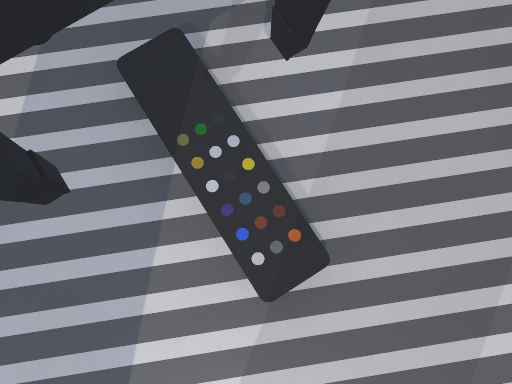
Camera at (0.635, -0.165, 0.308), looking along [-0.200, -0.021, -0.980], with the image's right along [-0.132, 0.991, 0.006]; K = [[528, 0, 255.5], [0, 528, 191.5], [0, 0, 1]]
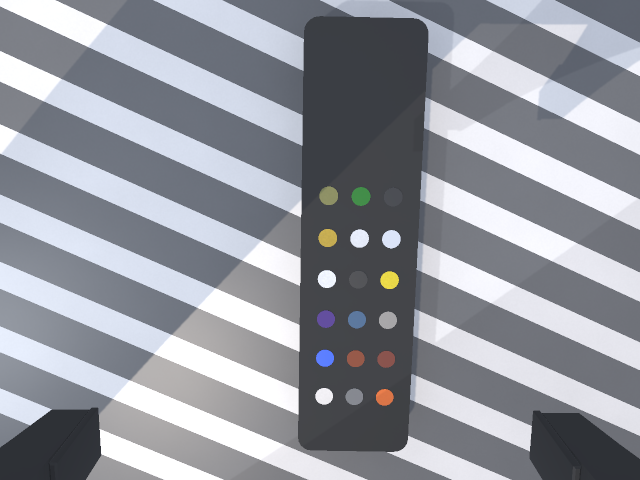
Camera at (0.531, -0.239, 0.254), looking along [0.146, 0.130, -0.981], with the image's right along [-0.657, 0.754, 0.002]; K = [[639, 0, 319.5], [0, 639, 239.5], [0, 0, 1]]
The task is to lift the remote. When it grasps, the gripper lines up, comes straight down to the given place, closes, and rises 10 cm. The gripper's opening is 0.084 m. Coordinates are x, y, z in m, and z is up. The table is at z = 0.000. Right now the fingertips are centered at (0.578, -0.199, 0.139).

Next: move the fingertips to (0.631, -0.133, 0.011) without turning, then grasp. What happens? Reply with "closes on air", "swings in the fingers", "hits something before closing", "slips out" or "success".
closes on air

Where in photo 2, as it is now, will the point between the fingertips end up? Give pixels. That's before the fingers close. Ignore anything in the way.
(353, 466)

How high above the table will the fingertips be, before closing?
0.011 m
